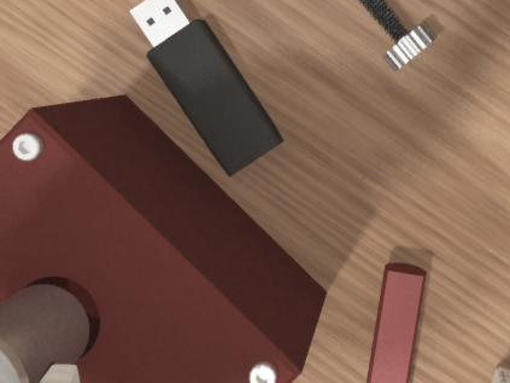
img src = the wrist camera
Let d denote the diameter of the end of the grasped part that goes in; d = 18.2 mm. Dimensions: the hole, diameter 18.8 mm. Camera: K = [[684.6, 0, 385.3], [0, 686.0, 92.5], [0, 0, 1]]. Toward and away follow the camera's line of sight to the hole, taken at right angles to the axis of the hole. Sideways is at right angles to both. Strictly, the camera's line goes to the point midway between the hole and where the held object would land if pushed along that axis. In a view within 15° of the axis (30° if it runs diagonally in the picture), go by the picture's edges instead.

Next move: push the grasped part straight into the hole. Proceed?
Yes. It's lined up and straight, so push it straight in.
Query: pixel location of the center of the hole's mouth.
(55, 320)
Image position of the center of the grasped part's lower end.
(44, 328)
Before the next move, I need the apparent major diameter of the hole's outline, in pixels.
91 px
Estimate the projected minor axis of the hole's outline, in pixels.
87 px
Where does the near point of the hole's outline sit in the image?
(90, 294)
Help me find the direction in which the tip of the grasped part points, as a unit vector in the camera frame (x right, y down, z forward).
[0.02, -0.05, 1.00]
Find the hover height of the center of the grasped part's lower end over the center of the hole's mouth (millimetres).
4 mm
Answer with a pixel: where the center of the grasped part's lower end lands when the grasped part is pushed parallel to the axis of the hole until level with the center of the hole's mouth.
(55, 320)
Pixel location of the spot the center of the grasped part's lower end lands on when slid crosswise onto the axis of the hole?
(44, 329)
